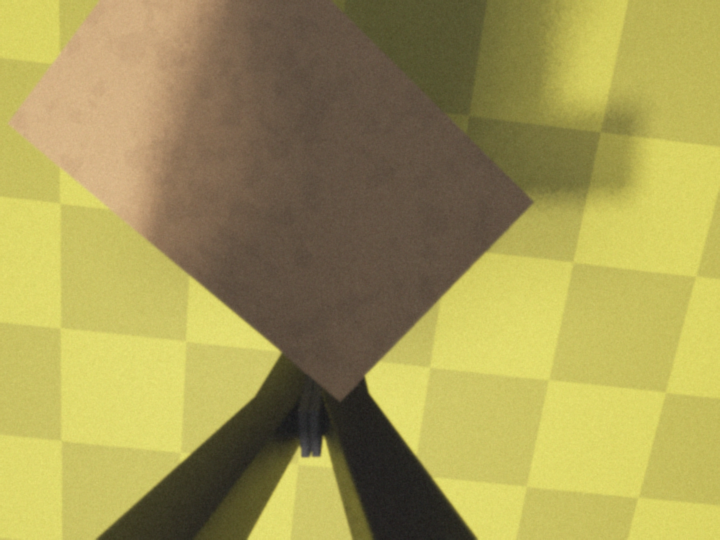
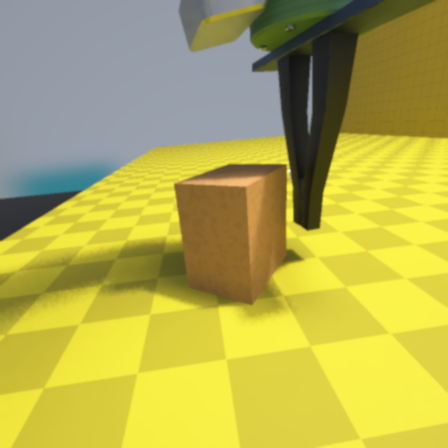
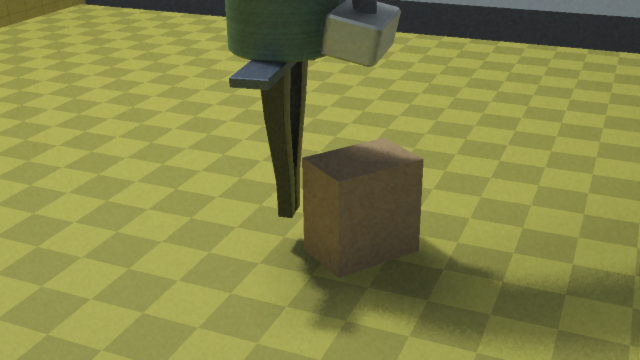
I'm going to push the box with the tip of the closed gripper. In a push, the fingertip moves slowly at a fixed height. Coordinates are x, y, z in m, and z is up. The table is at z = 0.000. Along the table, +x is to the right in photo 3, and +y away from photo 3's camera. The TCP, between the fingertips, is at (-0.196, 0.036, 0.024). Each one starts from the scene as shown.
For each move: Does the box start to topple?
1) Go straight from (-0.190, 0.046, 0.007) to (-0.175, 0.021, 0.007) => No.
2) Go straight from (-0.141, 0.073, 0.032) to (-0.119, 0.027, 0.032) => No.
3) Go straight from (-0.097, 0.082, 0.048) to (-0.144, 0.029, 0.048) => No.
